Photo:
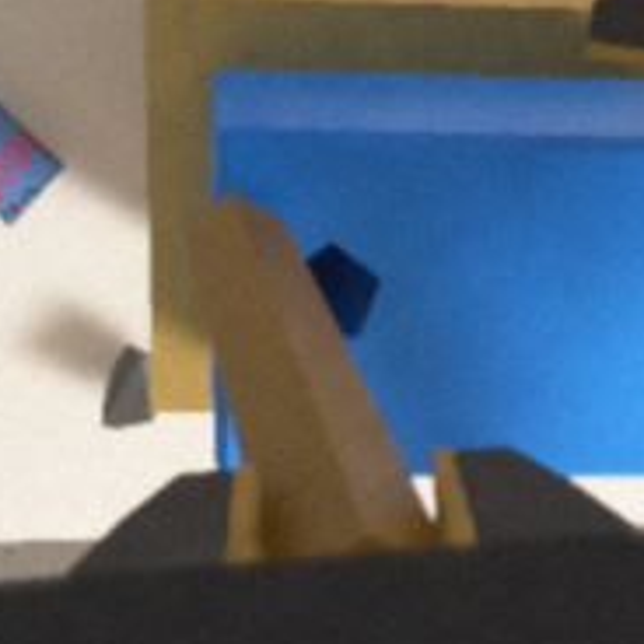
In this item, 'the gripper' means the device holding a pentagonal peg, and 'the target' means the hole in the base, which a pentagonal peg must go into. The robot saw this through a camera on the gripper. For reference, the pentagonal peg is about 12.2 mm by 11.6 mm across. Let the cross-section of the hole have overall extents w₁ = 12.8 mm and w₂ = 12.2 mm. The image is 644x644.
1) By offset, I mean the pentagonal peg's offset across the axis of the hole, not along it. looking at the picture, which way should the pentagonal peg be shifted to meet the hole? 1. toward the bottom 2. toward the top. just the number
1
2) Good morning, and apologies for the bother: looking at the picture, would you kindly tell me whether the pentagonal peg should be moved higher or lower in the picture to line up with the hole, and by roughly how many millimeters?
Lower, by 7.1 mm
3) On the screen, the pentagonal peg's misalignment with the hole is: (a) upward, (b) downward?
(a) upward
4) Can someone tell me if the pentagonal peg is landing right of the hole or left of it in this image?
It's landing left of it.
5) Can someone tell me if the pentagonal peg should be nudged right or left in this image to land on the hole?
It should be nudged right.
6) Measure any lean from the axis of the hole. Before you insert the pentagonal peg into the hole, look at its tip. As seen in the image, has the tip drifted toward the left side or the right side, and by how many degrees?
The left side, 4.1 degrees
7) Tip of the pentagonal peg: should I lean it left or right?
Right.
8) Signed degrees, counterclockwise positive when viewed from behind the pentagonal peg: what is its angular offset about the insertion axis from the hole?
+6.7
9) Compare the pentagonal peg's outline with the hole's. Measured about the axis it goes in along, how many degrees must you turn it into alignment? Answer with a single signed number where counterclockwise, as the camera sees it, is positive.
-6.7 degrees
